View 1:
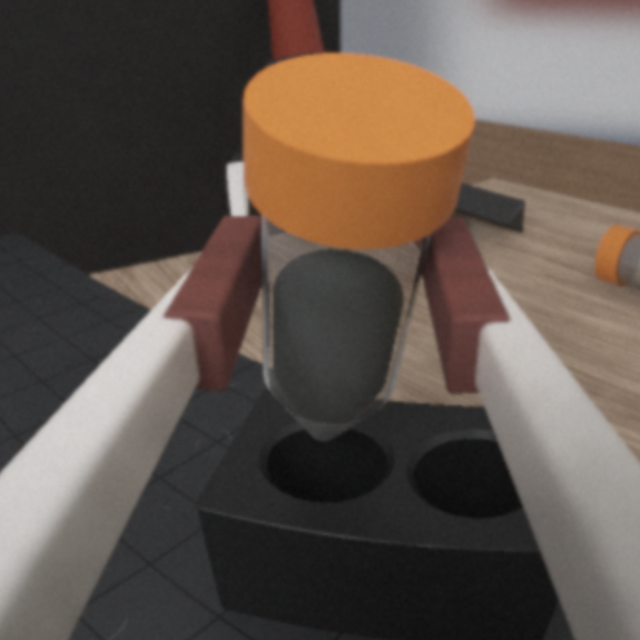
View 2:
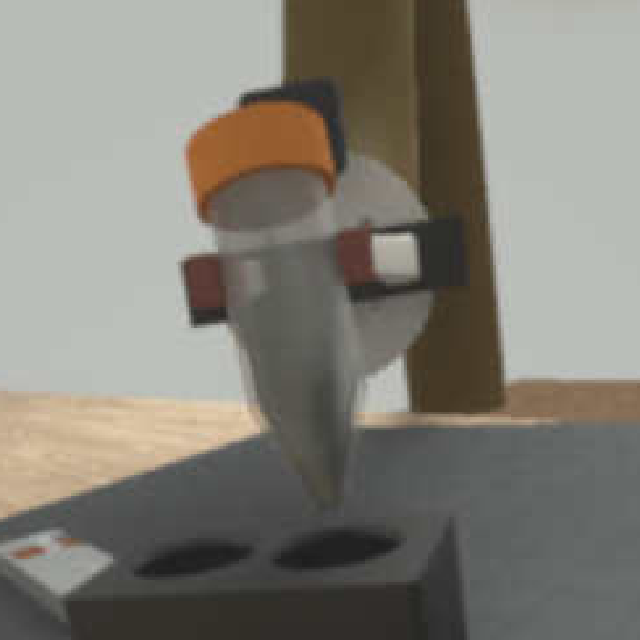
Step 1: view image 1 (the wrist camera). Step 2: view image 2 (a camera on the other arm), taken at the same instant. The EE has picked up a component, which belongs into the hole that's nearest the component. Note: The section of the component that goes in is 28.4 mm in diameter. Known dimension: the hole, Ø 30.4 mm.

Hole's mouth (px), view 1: (326, 456)
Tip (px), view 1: (323, 428)
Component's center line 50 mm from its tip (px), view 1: (339, 289)
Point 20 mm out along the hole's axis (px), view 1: (324, 395)
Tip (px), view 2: (330, 505)
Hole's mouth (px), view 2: (334, 546)
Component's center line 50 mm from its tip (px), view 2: (287, 301)
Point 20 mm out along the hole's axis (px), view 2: (322, 464)
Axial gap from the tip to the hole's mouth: 10 mm
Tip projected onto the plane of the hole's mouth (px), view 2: (336, 545)
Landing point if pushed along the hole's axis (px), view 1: (324, 458)
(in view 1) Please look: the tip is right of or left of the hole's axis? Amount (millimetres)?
0 mm
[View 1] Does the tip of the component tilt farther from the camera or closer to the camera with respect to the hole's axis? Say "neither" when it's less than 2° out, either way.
Farther
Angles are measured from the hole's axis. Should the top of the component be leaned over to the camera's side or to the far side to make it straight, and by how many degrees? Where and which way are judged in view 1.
To the far side, 20 degrees.
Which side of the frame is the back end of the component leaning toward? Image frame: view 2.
Left
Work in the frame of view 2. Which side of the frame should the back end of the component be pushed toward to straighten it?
Right
